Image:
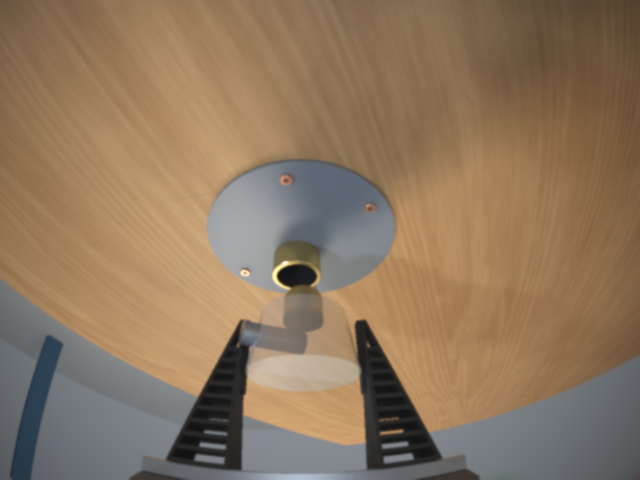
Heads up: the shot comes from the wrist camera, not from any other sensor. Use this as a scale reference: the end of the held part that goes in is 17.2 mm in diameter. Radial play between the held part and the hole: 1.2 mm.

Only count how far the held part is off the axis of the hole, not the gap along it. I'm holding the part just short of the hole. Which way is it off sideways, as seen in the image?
Right.
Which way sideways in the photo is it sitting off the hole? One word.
right
